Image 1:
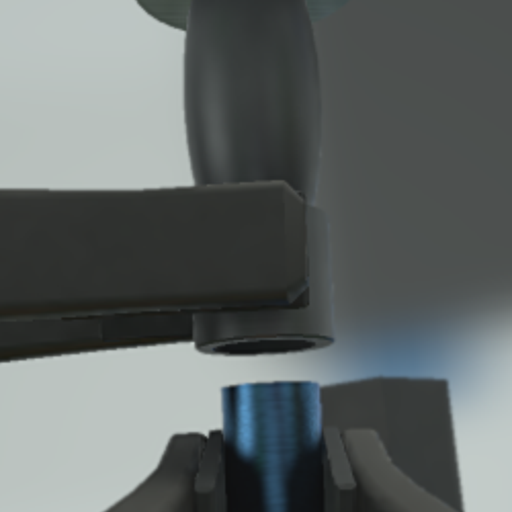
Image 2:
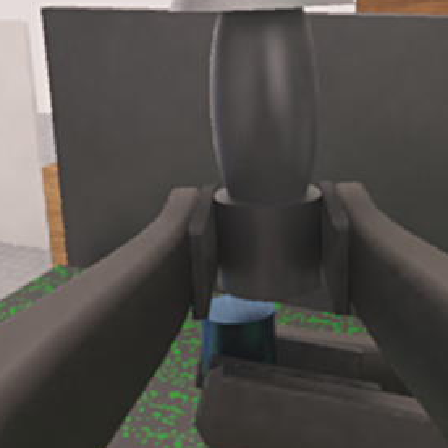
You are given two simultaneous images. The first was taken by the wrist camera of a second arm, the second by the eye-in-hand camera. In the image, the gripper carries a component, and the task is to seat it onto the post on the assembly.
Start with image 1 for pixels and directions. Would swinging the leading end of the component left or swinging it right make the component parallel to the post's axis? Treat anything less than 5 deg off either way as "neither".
neither

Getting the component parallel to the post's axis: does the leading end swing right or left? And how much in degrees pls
0.0 deg

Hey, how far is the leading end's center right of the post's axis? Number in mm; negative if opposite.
0

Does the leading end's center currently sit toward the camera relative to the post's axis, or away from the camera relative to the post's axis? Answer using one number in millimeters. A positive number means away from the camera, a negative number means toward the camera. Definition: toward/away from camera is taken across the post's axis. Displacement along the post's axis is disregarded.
-6

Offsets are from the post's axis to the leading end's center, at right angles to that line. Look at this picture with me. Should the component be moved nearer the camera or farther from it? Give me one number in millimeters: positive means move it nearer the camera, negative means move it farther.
-6 mm
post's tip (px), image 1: (269,386)
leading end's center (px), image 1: (264,347)
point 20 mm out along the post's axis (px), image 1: (261,228)
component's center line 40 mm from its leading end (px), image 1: (248,16)
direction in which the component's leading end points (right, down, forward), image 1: [0.05, 1.00, 0.00]
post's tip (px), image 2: (237,308)
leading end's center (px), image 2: (270,283)
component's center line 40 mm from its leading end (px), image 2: (262,33)
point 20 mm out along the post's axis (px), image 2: (232,191)
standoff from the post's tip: 4 mm
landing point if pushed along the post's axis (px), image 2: (271,307)
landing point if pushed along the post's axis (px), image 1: (266,382)
